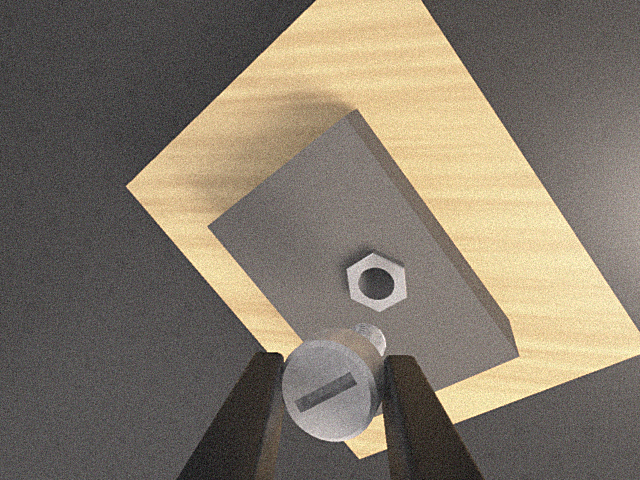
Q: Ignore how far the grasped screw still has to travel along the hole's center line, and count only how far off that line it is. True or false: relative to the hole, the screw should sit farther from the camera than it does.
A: False
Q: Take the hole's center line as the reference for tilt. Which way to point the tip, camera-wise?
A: Toward the camera.
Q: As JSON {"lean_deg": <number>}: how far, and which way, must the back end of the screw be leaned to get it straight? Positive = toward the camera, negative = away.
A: {"lean_deg": -16}
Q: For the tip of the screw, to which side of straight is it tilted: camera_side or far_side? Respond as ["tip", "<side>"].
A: ["tip", "far_side"]
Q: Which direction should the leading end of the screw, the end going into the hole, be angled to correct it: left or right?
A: left
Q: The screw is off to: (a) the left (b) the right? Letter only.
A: b
